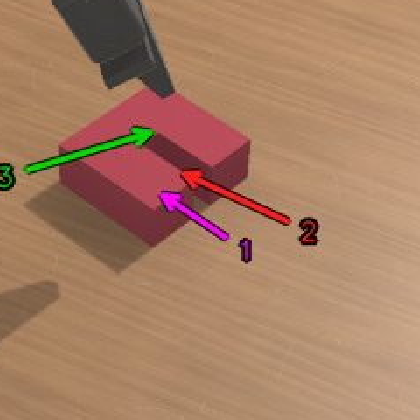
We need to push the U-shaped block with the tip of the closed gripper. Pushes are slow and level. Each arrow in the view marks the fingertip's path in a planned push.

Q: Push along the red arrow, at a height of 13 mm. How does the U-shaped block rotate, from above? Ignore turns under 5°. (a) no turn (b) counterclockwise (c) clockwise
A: a
